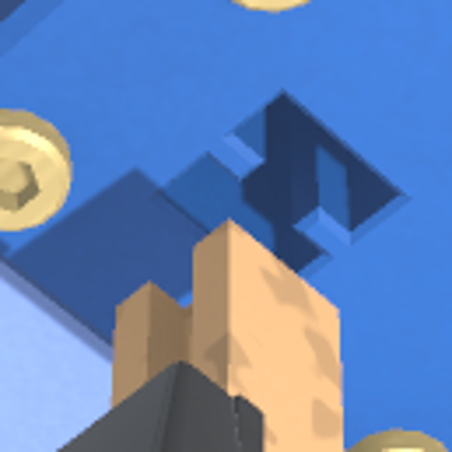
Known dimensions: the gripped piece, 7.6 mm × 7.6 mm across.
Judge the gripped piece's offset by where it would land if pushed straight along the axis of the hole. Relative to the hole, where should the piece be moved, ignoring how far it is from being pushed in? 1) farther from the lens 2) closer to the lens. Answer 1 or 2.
1
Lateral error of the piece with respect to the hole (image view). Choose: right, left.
Left
